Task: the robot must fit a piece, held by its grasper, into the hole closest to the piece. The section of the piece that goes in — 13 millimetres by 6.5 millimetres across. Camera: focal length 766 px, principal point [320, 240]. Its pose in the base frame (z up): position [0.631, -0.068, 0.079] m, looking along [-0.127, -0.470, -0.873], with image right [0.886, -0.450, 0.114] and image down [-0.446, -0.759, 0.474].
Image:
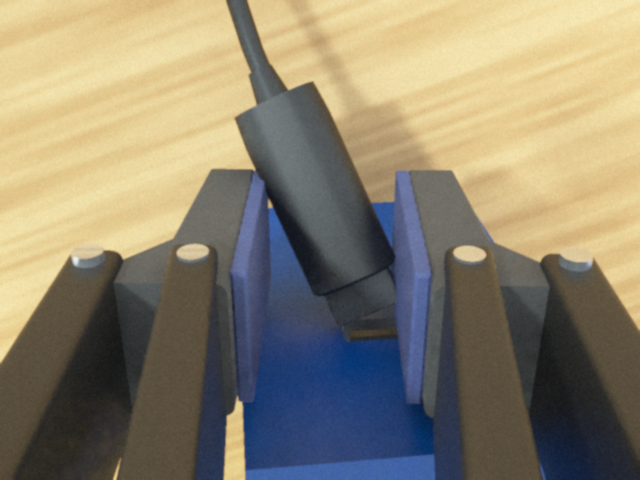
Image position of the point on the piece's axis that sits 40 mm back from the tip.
[281, 116]
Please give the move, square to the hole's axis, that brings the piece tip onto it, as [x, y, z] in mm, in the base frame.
[1.5, -0.7, -0.3]
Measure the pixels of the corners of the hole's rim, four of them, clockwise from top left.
[340, 320], [408, 316], [416, 337], [345, 342]
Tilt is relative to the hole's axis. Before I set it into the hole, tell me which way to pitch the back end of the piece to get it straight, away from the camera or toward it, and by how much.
Toward the camera by 20°
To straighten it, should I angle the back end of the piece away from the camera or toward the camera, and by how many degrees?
Toward the camera, 20 degrees
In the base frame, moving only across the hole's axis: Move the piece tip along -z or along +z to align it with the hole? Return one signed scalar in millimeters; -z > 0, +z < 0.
0.3
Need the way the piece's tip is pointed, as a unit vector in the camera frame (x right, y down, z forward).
[0.42, 0.90, 0.10]
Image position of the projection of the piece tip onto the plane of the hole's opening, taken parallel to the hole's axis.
[369, 330]
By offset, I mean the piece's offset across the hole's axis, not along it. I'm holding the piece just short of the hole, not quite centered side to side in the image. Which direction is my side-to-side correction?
Rightward.
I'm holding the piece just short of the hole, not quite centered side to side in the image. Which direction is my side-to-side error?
Leftward.
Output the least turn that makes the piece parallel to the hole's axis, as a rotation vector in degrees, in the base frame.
[21, -11, -23]
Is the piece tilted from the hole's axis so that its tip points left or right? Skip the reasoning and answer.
right
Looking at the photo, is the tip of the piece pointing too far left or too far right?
It's pointing too far right.
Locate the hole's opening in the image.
[377, 329]
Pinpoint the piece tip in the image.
[370, 310]
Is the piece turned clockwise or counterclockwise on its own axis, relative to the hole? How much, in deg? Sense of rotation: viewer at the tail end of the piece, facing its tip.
clockwise, 7°
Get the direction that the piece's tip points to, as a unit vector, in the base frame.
[-0.05, -0.92, 0.39]
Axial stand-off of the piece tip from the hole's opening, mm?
4.6 mm
